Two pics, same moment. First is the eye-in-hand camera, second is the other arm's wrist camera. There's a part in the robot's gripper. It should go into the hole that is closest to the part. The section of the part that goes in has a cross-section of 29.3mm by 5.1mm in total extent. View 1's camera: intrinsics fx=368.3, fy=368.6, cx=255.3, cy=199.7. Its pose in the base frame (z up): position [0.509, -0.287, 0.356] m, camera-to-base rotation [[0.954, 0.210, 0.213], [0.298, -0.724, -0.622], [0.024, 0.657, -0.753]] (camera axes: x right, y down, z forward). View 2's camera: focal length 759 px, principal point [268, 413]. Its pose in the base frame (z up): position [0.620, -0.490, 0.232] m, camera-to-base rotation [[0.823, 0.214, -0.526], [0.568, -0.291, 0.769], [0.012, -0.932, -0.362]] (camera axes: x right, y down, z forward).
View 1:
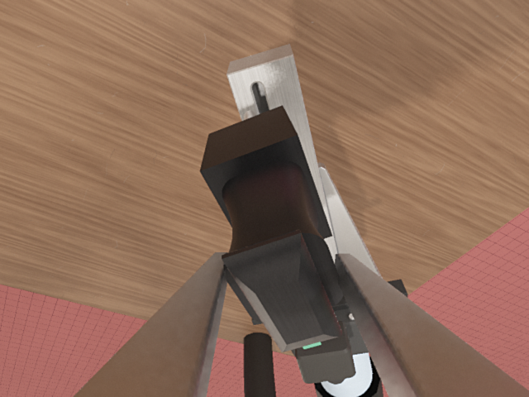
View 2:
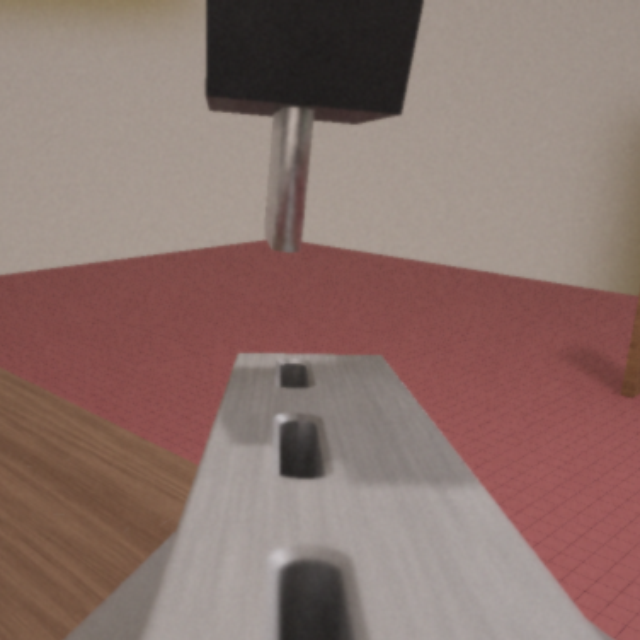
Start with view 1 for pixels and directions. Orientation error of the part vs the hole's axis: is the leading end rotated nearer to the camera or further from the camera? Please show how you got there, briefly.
If it were straight, the part would be seen about 24° from end-on
It's seen about 28° from end-on
Its tail end leans 28 - 24 = 4° further from the camera, so its leading end points nearer to the camera
So: Nearer
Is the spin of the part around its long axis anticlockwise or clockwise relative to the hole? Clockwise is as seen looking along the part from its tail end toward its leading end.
Anticlockwise
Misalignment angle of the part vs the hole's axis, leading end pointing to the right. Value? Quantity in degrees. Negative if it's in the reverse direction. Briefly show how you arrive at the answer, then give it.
Leading end at [259, 137]
50 mm back along its center line: [271, 204]
If it were straight, that would be at [258, 197]
The difference has a component of 13.0 px to the right
At about 2.88 px/mm, that's 13.0 / 2.88 = 4.5 mm
Its tail end leans asin(4.5 / 50) = 5° that way, so its leading end points to the left
So: -5
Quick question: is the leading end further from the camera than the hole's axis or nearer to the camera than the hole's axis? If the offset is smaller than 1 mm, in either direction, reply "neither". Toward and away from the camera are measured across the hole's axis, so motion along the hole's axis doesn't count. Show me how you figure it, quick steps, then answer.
View 1: leading end at [259, 137], hole at [264, 111]
View 2: leading end at [280, 243], hole at [294, 372]
Let g be the gap along the axis, d the offset away from view 1's camera, and s the offset to the right in view 1
s ≈ -2.3 mm
In view 1 it looks 11.6 mm out along the axis: 0.35 g + 0.94 d + 0.02 s = 11.6
In view 2 it looks 23.9 mm out along the axis: 0.98 g - 0.18 d - 0.05 s = 23.9
Solving: g = 24.8 mm, d = 3.1 mm
So: Further
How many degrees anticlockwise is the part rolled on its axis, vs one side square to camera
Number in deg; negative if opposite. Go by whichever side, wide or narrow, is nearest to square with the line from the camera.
+11
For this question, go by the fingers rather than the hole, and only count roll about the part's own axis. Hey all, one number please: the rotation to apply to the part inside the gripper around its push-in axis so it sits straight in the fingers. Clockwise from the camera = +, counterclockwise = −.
21°
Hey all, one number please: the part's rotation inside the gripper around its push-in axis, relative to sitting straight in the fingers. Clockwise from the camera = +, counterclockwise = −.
-21°
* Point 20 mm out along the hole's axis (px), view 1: [264, 126]
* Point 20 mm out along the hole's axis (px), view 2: [296, 268]
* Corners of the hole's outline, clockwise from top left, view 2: [280, 359], [305, 359], [310, 387], [280, 386]
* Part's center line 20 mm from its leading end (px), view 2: [290, 128]
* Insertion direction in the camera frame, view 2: [-0.01, 0.97, 0.24]
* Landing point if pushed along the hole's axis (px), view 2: [278, 374]
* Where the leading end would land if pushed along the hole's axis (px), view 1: [259, 117]
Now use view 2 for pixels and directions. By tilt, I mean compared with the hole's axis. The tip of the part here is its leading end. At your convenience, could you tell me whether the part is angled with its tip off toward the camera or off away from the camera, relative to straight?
Away
